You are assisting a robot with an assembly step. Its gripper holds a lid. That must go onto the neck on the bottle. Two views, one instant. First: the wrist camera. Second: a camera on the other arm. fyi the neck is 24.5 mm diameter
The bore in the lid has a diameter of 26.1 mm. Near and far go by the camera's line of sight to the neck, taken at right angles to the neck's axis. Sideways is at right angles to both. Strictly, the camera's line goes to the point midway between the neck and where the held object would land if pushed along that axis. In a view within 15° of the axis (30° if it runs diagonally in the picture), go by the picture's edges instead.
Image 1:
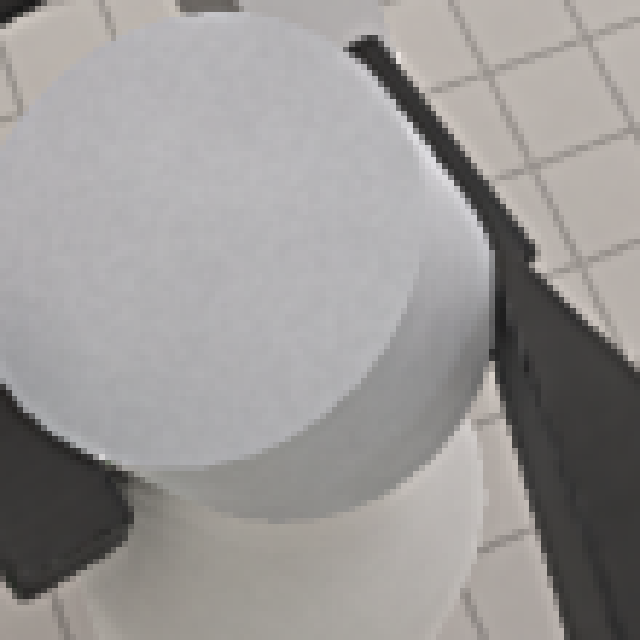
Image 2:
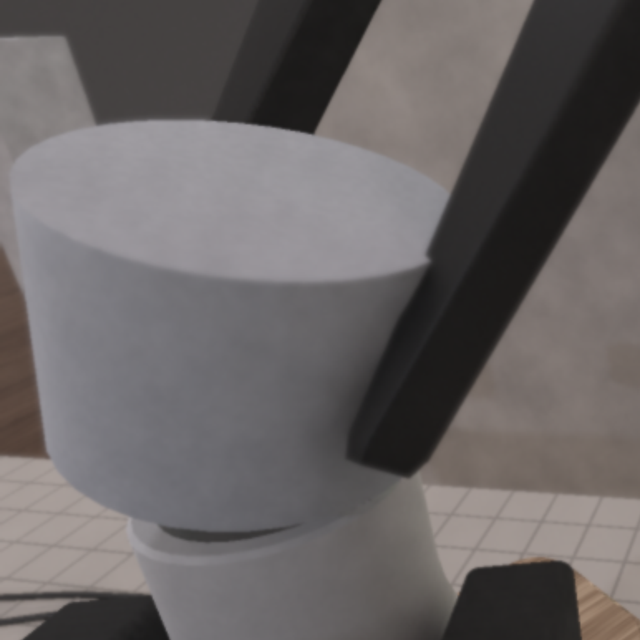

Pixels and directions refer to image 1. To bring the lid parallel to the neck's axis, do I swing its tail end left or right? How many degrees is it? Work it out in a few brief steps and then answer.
Leading end at [293, 319]
20 mm back along its center line: [196, 239]
If it were straight, that would be at [304, 204]
The difference has a component of 103.6 px left
At about 16.04 px/mm, that's 103.6 / 16.04 = 6.5 mm
Its tail end leans asin(6.5 / 20) = 19° that way, so its leading end points right
Answer: right, 19°

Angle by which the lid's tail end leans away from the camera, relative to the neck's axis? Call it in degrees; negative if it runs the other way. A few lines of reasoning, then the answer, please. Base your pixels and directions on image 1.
Leading end at [293, 319]
20 mm back along its center line: [196, 239]
If it were straight, that would be at [304, 204]
The difference has a component of 36.6 px closer to the camera
At about 14.47 px/mm, that's 36.6 / 14.47 = 2.5 mm
Its tail end leans asin(2.5 / 20) = 7° that way, so its leading end points farther from the camera
Answer: -7
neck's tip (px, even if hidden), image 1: [290, 350]
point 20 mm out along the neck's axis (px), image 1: [300, 245]
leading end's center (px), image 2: [259, 412]
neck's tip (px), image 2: [278, 474]
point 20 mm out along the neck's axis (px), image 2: [214, 270]
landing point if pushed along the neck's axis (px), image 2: [278, 474]
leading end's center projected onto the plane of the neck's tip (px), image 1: [290, 350]

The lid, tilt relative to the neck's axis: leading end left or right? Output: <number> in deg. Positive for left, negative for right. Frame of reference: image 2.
13

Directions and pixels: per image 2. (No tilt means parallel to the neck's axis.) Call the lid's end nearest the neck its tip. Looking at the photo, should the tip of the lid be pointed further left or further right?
It should be pointed further right.
